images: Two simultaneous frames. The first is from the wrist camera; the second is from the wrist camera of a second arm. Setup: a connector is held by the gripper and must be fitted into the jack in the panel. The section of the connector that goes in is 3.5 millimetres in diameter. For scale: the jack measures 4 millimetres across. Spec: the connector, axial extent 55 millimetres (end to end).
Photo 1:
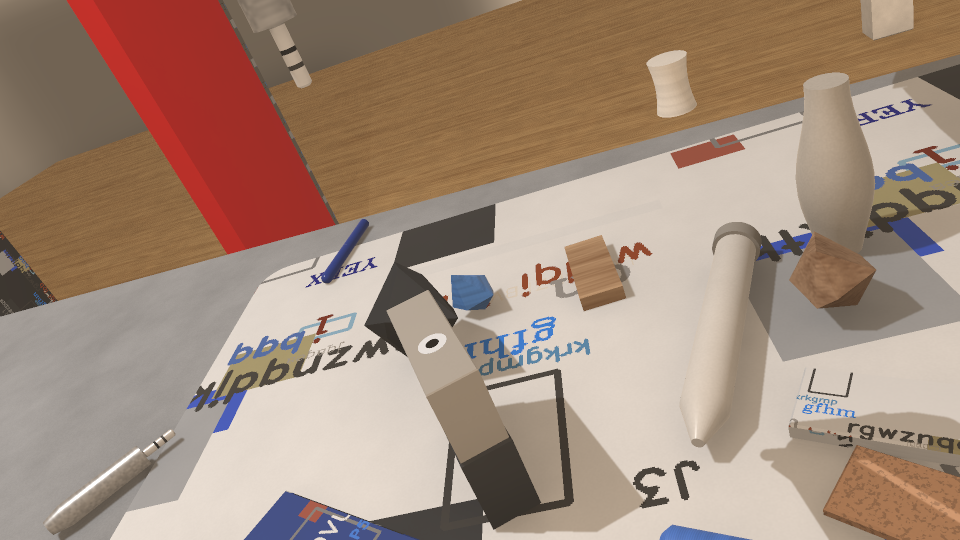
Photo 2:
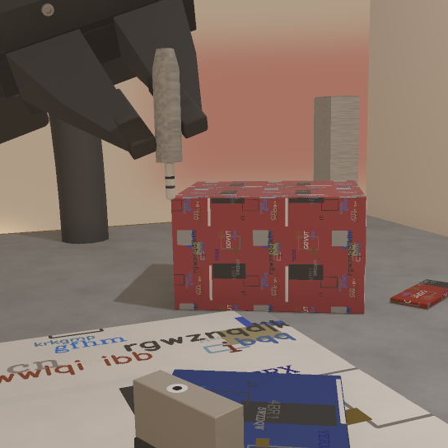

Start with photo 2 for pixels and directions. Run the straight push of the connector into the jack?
Yes. It's lined up and straight, so push it straight in.
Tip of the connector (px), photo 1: (305, 85)
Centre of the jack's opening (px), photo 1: (432, 343)
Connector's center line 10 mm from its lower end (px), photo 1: (284, 42)
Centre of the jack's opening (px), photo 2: (177, 388)
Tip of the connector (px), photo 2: (170, 199)
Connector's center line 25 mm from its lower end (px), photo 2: (168, 132)
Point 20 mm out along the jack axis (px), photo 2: (175, 340)
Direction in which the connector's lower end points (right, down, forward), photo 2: [0.03, 0.98, 0.18]
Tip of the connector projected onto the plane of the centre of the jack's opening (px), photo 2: (177, 388)
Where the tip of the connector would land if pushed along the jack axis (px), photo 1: (432, 343)
